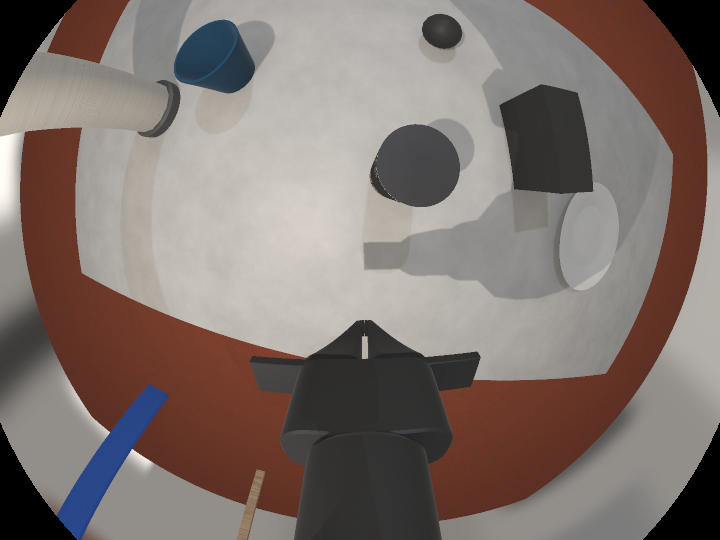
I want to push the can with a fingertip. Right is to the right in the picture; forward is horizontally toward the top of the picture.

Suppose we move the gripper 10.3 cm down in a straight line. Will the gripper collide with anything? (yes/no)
no
